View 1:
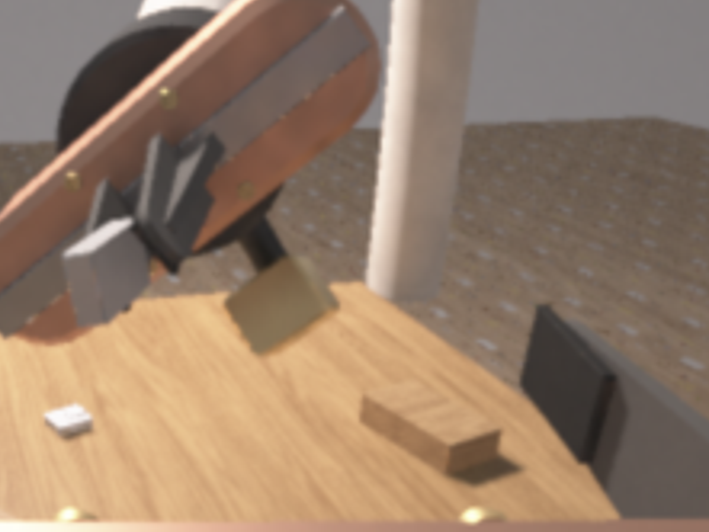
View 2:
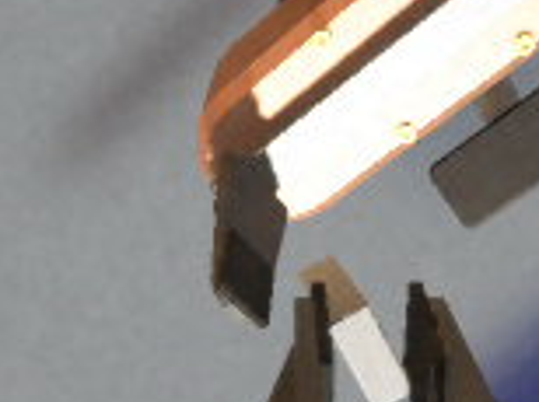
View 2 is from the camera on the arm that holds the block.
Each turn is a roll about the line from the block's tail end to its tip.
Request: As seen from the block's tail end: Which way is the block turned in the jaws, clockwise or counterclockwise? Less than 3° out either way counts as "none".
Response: counterclockwise
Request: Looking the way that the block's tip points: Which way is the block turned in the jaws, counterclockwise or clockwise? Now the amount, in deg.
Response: counterclockwise, 28°
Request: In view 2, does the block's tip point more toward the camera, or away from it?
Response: away
